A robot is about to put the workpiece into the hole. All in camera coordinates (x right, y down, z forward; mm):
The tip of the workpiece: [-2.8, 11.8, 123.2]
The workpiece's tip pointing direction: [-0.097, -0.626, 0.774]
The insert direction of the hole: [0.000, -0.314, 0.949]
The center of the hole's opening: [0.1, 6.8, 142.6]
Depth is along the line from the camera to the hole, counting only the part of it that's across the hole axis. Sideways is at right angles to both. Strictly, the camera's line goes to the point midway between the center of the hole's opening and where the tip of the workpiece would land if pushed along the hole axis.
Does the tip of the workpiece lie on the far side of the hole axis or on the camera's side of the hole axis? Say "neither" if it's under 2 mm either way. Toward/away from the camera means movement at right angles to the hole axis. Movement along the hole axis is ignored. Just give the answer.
neither

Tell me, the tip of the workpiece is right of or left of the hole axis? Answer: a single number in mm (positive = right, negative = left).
-3.0

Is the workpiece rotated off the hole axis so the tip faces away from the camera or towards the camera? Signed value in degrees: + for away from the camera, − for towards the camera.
-21

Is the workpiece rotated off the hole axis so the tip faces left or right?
Left
